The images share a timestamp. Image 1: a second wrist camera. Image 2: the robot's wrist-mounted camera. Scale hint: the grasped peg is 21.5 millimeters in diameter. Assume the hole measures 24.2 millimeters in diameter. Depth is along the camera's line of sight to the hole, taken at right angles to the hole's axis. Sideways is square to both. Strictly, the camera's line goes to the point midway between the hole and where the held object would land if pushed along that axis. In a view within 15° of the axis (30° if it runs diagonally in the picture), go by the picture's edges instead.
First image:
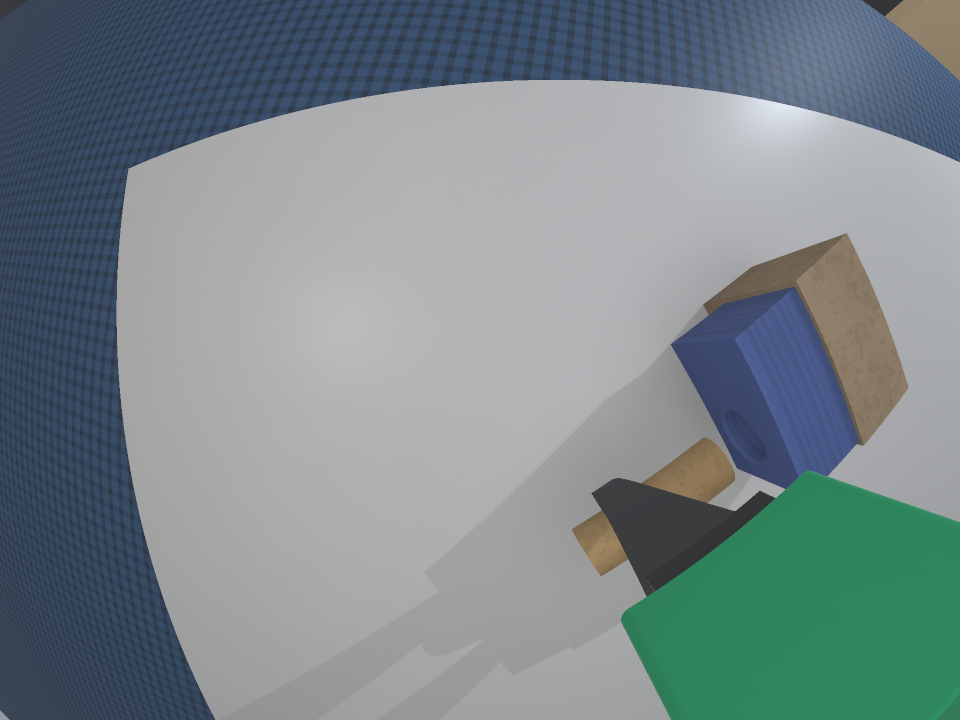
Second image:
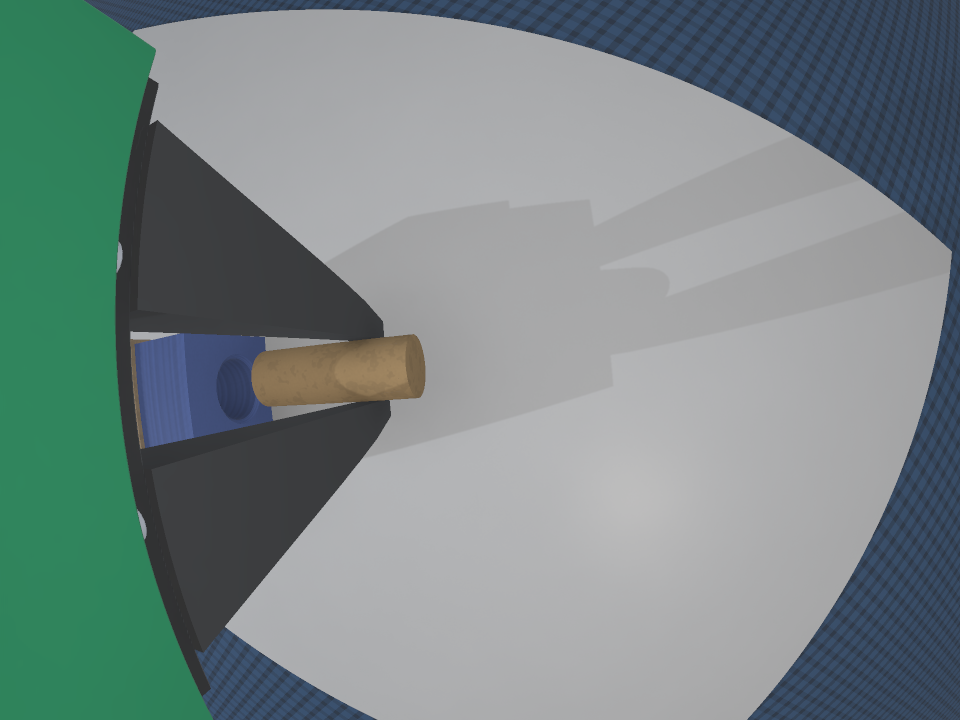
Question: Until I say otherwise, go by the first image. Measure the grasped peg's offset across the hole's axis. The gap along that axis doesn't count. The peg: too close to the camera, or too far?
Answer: Too far
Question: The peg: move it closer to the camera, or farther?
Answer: Closer
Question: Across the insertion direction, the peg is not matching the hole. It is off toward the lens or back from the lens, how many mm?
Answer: Back from the lens, 5.2 mm.
